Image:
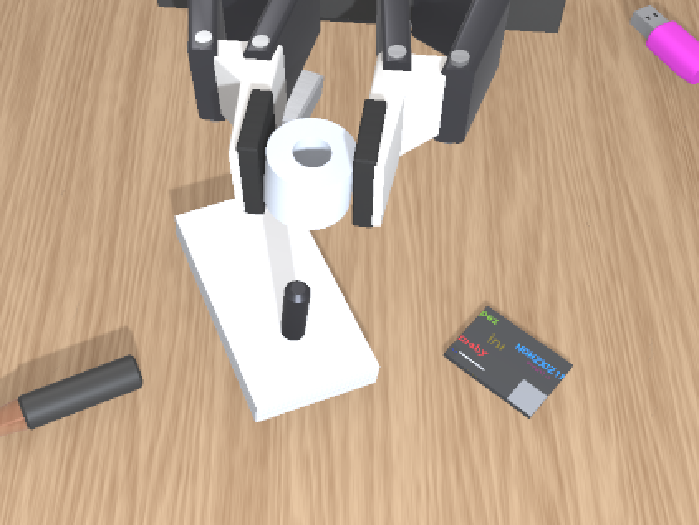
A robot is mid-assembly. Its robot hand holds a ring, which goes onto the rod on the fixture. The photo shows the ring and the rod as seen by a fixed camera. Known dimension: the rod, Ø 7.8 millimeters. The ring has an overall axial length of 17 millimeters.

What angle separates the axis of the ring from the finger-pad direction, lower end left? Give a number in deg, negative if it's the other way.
6
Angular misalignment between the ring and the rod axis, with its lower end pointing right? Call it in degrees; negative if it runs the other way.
0
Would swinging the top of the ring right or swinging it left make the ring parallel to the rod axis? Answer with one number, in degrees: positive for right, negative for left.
0
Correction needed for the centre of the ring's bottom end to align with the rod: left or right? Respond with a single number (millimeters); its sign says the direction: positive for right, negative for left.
0.6
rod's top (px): (297, 288)
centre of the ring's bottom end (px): (307, 195)
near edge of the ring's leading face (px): (302, 230)
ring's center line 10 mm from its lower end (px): (309, 170)
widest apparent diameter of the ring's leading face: 87 px
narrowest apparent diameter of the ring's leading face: 68 px
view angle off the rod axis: 32°
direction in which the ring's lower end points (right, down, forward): [0.03, 0.56, 0.83]
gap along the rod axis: 44.4 mm
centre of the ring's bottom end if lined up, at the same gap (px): (309, 195)
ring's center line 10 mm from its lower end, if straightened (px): (310, 170)
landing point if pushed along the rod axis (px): (295, 288)
